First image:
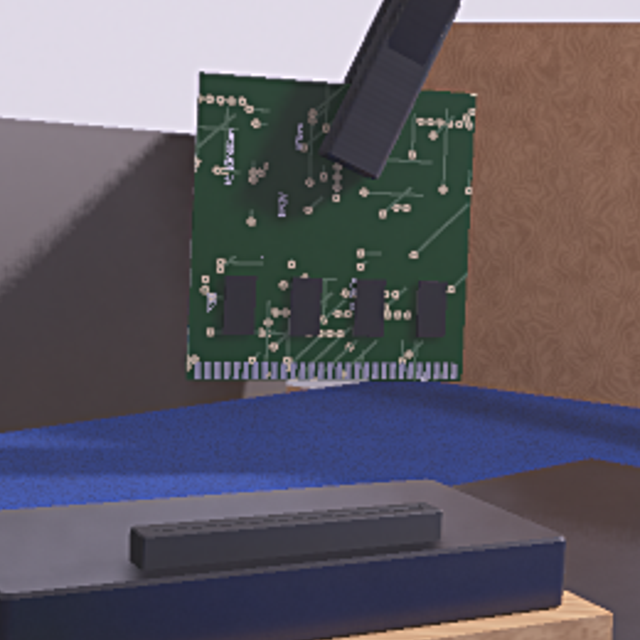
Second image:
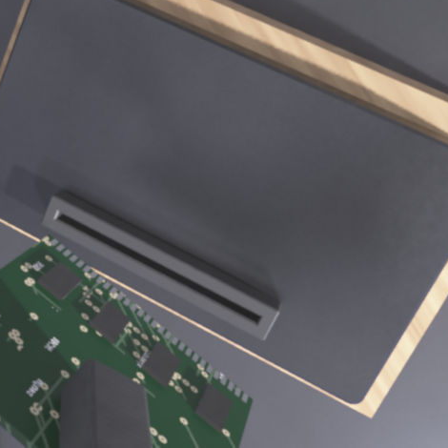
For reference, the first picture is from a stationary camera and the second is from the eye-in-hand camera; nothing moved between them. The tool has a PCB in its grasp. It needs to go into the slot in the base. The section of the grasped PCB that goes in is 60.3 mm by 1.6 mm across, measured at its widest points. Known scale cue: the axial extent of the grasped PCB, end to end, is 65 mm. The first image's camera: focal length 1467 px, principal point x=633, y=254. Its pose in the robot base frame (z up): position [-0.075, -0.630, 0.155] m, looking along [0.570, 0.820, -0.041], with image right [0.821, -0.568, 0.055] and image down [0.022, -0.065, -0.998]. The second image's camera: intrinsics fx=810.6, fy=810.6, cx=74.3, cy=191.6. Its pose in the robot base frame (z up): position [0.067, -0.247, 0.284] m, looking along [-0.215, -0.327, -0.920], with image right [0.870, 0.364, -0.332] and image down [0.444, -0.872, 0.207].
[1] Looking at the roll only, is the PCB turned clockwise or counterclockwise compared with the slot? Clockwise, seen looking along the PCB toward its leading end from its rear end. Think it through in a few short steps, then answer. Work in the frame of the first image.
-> Across its leading end, its midline runs from x=190, y=380 to x=456, y=380
Matched to the slot, that would run from x=196, y=384 to x=446, y=377
So it's rolled about 12° clockwise
=> Clockwise
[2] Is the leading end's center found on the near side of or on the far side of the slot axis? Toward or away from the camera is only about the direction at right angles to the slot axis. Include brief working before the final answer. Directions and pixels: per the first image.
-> The first image: leading end at x=328, y=380, slot at x=294, y=517
The second image: leading end at x=147, y=317, slot at x=154, y=266
Let g be the gap along the axis, d the offset away from the first image's camera, and s the offset to the right in the first image
s ≈ 5.9 mm
In the first image it looks 29.8 mm out along the axis: 0.97 g + 0.22 d = 29.8
In the second image it looks 10.2 mm out along the axis: 0.38 g - 0.91 d + 0.15 s = 10.2
Solving: g = 30.2 mm, d = 2.4 mm
=> Far side
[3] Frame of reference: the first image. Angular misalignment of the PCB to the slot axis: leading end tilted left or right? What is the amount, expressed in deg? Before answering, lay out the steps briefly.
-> Leading end at x=328, y=380
50 mm back along its center line: x=338, y=153
If it were straight, that would be at x=338, y=153
The difference has a component of 0.1 px right
At about 4.67 px/mm, that's 0.1 / 4.67 = 0.0 mm
Its rear end leans asin(0.0 / 50) = 0° that way
=> 0°
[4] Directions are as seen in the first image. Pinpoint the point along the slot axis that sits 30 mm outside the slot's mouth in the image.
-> x=300, y=381
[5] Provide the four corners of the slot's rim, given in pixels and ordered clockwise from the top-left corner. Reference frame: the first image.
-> x=154, y=528, x=416, y=506, x=420, y=508, x=157, y=530
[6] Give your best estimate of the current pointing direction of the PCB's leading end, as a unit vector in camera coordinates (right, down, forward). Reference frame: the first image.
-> [-0.06, 1.00, 0.04]
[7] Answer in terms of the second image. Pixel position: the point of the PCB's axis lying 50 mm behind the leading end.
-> x=76, y=415
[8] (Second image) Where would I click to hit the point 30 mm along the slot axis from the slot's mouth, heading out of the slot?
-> x=123, y=303
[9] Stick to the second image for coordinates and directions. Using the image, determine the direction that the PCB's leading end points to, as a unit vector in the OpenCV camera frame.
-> [0.33, -0.21, 0.92]
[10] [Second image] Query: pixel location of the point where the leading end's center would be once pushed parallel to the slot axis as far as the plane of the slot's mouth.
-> x=175, y=277
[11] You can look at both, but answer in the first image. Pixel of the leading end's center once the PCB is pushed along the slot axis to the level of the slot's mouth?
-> x=321, y=515
